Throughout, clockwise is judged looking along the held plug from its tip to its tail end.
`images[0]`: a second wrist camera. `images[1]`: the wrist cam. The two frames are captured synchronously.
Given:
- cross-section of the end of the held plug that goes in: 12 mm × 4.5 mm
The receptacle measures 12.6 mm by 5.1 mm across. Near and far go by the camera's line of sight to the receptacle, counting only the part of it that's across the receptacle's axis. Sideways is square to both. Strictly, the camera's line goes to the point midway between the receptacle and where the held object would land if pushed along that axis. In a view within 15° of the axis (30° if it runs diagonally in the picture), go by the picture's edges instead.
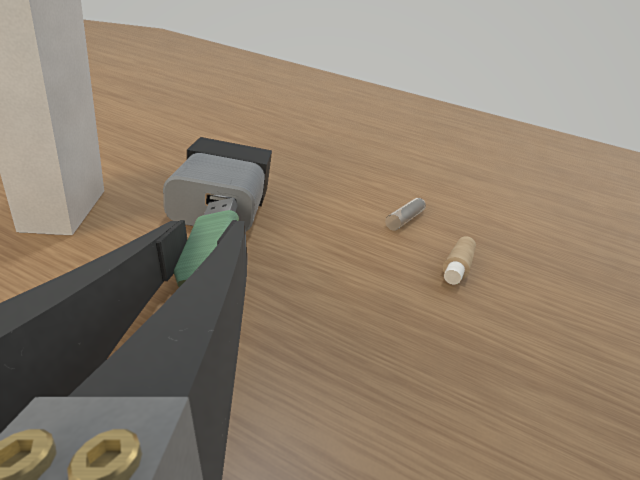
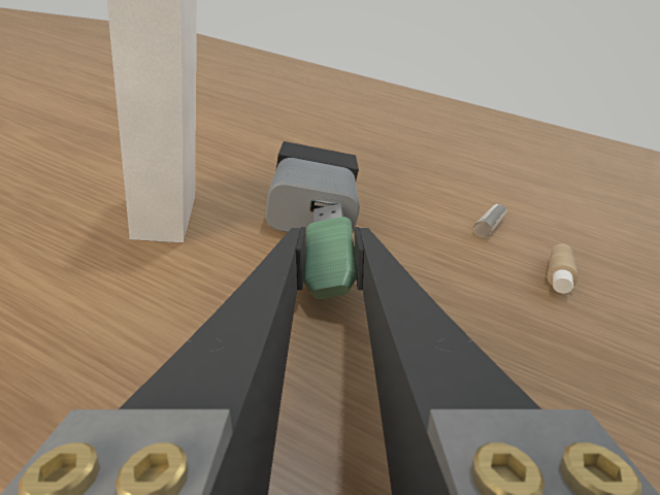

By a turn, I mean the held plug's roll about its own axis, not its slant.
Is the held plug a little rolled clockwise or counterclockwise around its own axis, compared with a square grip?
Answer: Clockwise
